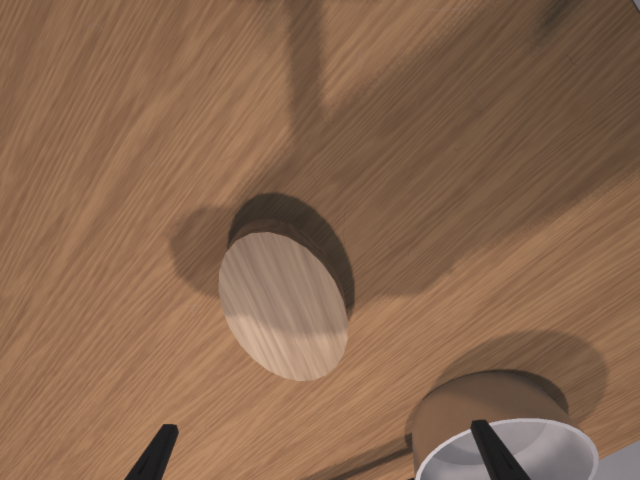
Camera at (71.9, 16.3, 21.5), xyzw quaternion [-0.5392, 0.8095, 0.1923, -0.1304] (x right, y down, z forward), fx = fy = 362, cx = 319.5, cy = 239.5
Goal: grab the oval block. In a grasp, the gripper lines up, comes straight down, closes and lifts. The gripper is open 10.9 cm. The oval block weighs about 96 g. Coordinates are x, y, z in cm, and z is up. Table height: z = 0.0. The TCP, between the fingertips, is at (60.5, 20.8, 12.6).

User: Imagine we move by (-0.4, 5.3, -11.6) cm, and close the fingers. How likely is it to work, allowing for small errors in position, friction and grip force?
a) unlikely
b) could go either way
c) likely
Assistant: a
